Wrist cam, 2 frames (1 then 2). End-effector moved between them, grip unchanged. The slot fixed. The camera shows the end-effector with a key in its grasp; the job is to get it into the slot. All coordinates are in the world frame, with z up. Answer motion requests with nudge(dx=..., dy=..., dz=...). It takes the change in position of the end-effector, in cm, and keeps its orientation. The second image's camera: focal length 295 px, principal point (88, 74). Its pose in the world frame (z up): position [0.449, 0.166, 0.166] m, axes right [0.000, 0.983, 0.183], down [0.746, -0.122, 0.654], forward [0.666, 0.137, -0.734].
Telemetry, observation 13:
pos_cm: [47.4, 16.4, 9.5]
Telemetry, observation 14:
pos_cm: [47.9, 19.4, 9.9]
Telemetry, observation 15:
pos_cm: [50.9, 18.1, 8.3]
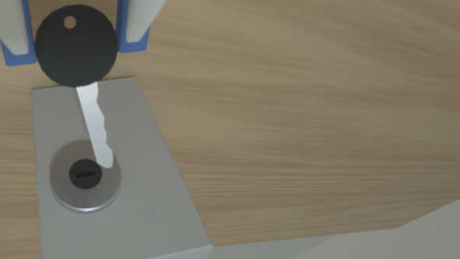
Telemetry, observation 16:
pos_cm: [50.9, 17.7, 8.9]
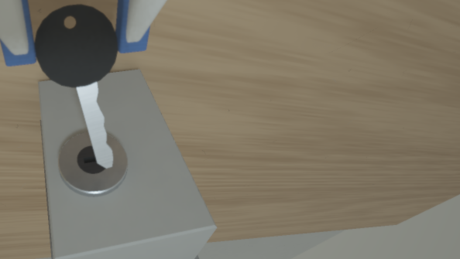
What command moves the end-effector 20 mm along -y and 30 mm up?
nudge(dx=0.0, dy=-2.0, dz=3.0)
